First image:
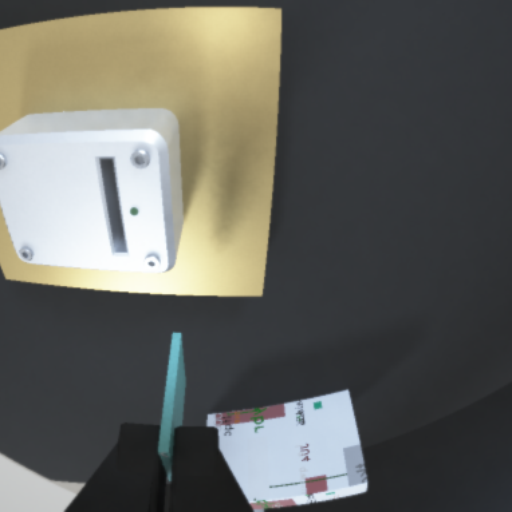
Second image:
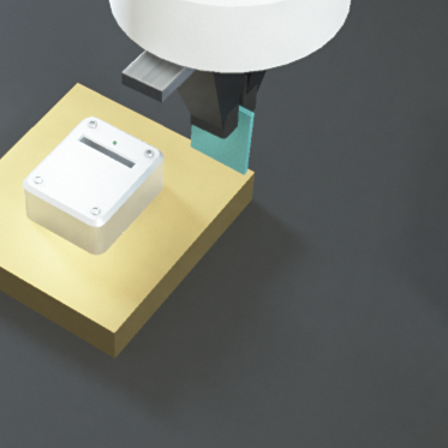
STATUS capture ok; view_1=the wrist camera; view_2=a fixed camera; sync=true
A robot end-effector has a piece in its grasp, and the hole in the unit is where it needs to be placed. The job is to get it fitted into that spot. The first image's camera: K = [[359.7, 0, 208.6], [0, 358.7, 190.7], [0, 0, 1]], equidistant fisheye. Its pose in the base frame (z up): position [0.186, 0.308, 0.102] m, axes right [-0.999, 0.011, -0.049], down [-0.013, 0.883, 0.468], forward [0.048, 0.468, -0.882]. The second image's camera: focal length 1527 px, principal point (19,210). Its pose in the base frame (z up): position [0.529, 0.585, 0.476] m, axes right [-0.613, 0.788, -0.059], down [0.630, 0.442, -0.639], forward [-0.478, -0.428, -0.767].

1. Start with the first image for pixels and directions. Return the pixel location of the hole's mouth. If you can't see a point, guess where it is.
(112,210)
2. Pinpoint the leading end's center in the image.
(179,358)
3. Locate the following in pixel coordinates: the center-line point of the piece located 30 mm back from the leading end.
(169,461)
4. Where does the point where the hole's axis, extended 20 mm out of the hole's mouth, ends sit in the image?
(83,266)
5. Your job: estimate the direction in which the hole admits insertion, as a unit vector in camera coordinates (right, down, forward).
[0.05, -0.47, 0.88]
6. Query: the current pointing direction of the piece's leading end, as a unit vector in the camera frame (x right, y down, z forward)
[0.03, -0.48, 0.88]
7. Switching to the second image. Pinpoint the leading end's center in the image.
(218,159)
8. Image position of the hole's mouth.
(107,151)
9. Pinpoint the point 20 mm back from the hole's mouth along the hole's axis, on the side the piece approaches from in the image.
(106,115)
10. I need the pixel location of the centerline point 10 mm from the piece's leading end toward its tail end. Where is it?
(220,141)
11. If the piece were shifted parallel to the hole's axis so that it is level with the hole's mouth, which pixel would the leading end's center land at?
(217,175)
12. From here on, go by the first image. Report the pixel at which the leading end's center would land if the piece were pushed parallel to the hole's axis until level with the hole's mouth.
(183,334)
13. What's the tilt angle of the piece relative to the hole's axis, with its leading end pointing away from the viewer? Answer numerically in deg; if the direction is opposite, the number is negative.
0
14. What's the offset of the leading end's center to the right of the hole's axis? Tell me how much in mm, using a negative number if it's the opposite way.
25.2
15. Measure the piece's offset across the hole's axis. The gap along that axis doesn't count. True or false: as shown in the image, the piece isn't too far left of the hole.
True
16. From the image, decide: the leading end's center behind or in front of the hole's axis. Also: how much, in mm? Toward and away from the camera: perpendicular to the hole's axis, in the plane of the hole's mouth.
behind, 35.8 mm
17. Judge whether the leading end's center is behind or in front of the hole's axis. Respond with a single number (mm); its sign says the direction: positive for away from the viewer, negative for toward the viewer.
35.8
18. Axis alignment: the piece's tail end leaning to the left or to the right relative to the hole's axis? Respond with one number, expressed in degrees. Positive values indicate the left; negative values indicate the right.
-1
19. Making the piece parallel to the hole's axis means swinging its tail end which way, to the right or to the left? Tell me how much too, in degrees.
left, 1°
